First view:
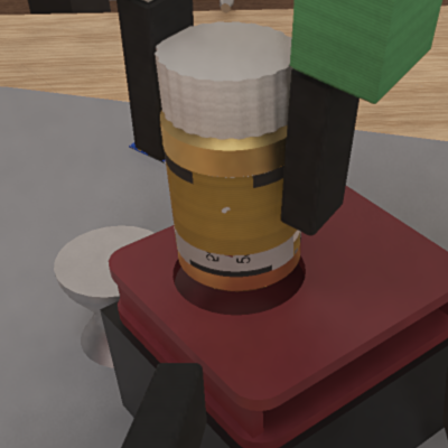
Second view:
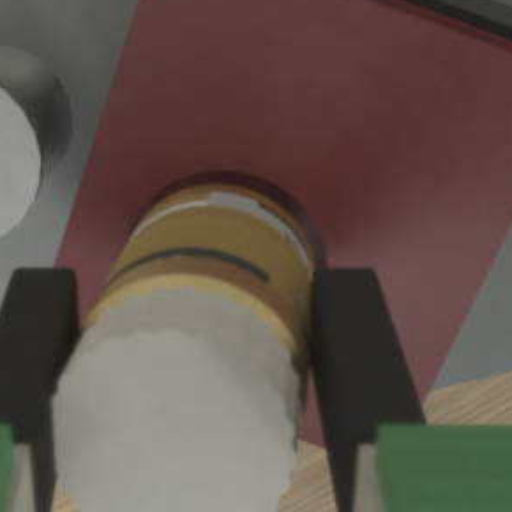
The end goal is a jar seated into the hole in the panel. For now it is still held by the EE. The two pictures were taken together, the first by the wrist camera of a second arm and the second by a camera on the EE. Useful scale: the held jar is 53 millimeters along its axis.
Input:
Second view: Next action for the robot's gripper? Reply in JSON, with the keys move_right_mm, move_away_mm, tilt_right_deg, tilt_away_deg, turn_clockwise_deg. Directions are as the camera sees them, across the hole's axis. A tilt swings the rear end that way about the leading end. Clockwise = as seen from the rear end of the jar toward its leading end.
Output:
{"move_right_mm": 0.5, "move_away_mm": 0.8, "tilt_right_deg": 0, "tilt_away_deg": 0, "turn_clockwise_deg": 0}
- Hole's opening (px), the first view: [239, 270]
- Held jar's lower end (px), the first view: [240, 257]
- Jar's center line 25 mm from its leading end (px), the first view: [234, 169]
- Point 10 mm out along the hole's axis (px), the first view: [237, 238]
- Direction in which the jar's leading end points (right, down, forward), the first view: [-0.03, 0.72, 0.69]
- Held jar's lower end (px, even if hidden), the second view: [220, 270]
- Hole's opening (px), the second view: [224, 268]
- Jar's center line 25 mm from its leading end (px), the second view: [200, 338]
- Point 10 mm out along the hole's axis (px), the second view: [218, 292]
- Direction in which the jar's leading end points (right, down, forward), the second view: [0.13, -0.34, 0.93]
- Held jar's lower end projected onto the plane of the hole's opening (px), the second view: [222, 263]
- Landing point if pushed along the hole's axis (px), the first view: [240, 268]
